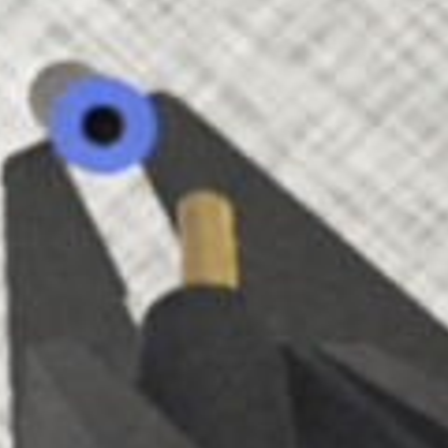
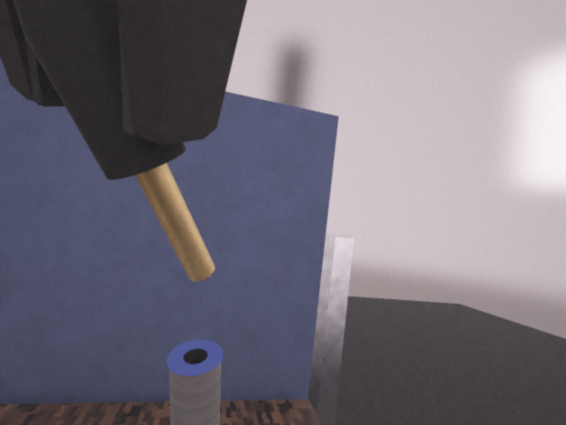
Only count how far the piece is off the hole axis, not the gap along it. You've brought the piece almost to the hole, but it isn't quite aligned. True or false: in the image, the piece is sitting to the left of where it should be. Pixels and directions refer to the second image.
False

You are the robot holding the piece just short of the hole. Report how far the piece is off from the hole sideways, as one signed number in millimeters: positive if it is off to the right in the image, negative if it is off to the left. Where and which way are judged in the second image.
+1.3 mm

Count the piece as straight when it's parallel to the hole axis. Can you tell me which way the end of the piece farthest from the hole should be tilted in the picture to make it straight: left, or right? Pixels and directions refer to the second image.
Right

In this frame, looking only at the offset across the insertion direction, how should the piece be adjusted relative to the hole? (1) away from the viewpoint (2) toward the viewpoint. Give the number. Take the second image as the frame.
1

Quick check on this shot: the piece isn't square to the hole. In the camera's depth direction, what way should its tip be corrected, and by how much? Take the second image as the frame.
Toward the camera, 11°

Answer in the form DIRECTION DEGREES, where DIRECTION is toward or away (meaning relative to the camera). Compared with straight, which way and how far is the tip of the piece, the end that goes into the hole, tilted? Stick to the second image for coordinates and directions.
away 11
